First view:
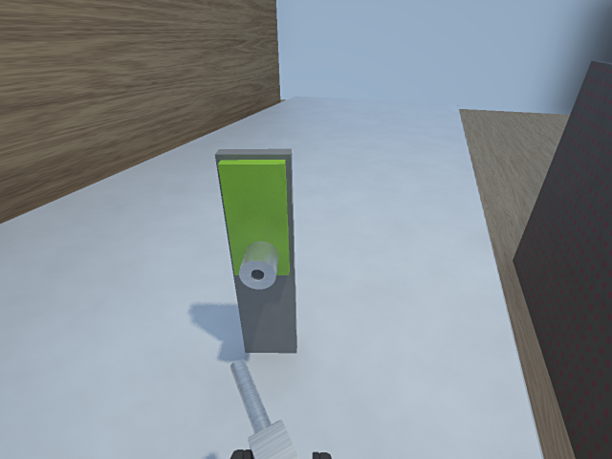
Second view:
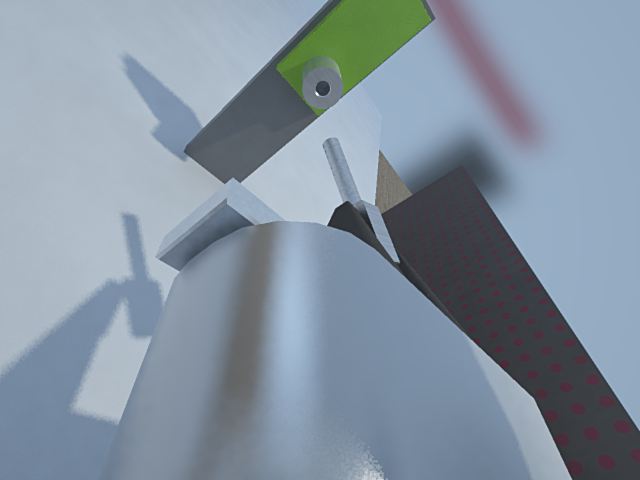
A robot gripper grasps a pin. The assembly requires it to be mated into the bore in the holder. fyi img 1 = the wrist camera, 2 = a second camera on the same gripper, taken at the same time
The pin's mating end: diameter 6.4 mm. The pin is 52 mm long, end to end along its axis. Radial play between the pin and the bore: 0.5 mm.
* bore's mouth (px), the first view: (257, 275)
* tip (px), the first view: (237, 364)
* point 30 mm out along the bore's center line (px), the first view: (248, 315)
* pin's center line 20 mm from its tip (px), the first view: (255, 409)
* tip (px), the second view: (330, 142)
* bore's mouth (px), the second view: (322, 88)
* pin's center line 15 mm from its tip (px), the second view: (342, 175)
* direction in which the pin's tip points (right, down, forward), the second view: [-0.28, -0.90, 0.34]
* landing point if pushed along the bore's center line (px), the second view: (323, 88)
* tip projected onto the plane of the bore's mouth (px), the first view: (257, 274)
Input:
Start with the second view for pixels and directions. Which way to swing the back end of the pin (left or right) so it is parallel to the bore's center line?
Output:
left
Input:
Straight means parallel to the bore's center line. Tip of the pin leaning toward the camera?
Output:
Yes
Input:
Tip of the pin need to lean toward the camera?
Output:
No
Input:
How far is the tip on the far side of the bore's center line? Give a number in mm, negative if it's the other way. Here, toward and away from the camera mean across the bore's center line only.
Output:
-0.2
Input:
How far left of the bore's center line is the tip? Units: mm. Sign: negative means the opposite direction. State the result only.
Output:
-0.4
